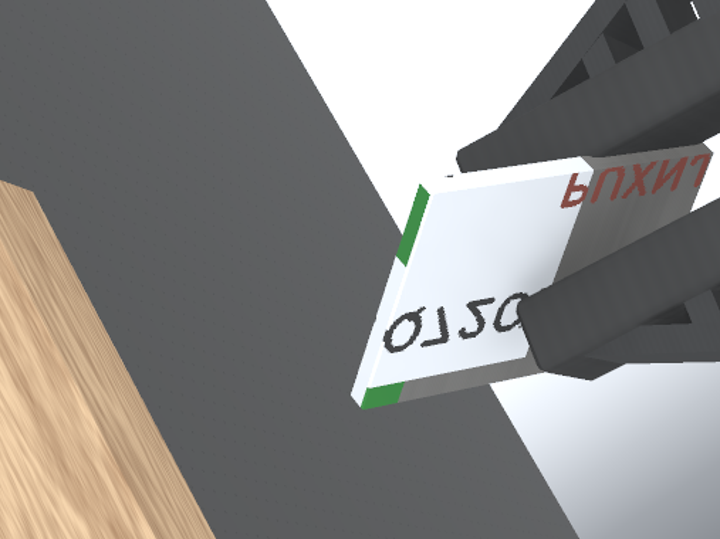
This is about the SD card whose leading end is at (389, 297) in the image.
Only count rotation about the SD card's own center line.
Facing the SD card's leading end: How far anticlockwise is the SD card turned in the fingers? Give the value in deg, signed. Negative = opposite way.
27

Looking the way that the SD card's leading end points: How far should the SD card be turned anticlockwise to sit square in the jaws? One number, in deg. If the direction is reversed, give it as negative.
27
